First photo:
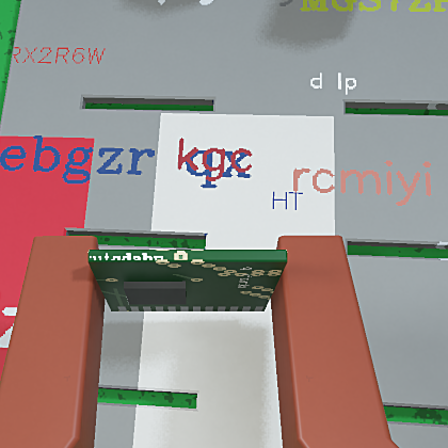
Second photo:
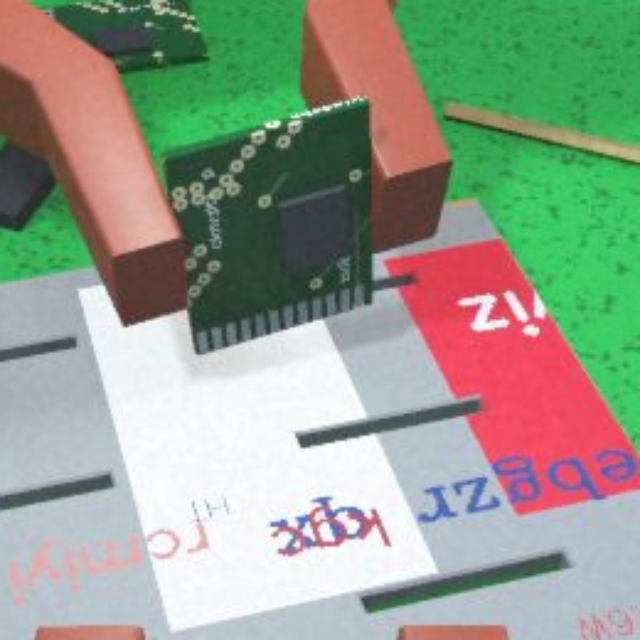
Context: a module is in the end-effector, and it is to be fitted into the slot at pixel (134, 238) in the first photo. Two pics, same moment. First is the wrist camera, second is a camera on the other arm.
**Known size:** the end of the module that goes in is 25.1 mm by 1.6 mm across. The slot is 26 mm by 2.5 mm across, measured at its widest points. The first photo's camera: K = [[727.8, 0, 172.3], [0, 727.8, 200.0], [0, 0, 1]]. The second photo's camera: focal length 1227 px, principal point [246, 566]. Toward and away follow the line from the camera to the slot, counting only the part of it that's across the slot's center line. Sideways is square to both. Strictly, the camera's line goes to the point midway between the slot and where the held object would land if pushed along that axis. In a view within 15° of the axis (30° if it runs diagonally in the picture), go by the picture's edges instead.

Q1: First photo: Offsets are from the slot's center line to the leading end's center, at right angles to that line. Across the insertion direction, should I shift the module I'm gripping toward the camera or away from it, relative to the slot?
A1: I should shift it away from the camera.
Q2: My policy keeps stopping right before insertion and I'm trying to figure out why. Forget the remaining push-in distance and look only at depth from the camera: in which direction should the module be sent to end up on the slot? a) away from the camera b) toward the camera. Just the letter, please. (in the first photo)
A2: a
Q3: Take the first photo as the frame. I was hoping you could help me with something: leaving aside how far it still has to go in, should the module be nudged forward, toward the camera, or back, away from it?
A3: back
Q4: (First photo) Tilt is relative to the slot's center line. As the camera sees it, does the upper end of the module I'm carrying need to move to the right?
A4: No
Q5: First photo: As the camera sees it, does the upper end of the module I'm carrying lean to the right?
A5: Yes
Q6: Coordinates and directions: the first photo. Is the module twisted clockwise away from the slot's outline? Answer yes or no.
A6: No
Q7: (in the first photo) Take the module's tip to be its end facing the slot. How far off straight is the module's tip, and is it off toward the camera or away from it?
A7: 1.7°, away from the camera
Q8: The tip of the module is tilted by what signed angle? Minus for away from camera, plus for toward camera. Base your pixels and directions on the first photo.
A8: -1.7°
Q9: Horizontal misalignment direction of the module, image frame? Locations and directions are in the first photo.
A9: right
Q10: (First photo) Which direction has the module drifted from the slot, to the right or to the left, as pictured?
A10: It has drifted to the right.
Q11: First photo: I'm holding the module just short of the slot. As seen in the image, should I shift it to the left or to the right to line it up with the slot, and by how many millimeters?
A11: To the left, 4.0 mm
